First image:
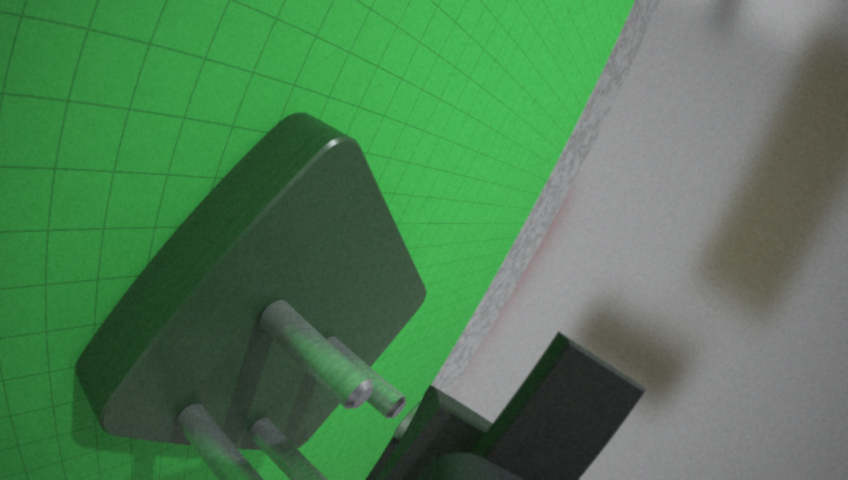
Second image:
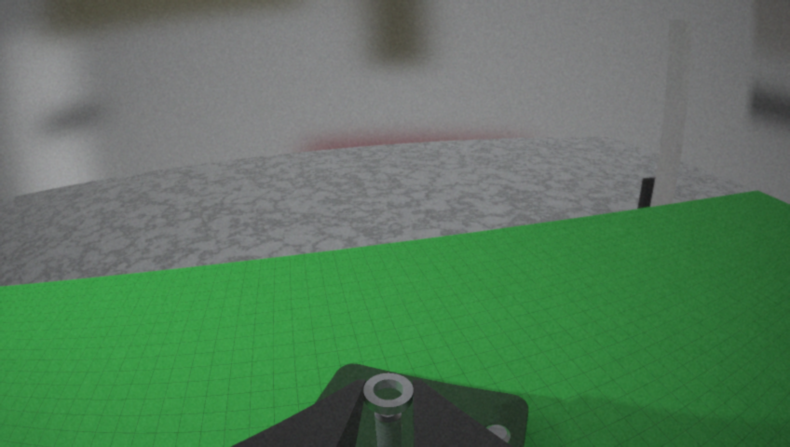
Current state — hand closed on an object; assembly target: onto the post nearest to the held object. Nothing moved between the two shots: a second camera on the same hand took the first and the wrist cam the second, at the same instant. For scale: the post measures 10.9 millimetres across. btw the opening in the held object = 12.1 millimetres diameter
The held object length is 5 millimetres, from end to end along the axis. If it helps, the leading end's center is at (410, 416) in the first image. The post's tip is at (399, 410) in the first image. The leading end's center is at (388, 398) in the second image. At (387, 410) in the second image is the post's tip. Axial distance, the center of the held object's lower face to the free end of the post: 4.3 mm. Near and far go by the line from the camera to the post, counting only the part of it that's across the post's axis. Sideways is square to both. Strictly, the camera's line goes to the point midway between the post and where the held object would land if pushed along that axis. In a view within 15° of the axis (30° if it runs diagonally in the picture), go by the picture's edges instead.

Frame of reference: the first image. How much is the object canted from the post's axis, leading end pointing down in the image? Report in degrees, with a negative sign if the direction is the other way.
-1
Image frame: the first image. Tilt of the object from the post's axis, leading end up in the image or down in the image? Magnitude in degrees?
1° up
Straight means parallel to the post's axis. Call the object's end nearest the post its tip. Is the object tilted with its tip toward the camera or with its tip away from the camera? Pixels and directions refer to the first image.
It's tilted 2° with its tip toward the camera.
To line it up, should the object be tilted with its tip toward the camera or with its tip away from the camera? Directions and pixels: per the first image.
Tilt it 2° with its tip away from the camera.
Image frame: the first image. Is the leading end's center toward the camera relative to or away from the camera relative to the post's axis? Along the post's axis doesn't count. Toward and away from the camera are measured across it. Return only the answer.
Away
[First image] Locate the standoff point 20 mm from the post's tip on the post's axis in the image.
(441, 444)
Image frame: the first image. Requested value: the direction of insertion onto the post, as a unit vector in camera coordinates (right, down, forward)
[-0.76, -0.51, 0.40]
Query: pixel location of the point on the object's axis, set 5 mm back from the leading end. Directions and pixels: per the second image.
(388, 389)
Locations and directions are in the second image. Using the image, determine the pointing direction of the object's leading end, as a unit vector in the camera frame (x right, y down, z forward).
[-0.01, 0.93, 0.36]
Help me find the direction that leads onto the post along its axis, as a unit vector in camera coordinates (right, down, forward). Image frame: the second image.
[0.02, 0.92, 0.38]
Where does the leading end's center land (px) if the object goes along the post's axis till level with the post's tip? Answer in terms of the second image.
(388, 404)
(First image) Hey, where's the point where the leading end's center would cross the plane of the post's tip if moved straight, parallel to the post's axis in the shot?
(401, 409)
